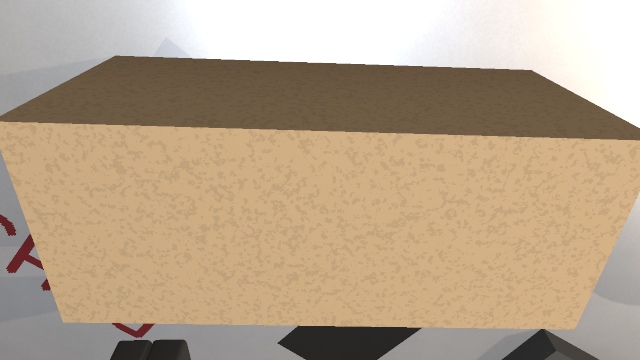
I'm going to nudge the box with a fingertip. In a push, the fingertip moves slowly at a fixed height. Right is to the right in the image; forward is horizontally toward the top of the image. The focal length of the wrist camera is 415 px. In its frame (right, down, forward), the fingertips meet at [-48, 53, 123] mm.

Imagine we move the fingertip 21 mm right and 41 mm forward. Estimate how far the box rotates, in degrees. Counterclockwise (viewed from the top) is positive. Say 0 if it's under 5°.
-16

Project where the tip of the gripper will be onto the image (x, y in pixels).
[209, 248]

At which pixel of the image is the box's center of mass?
[325, 180]
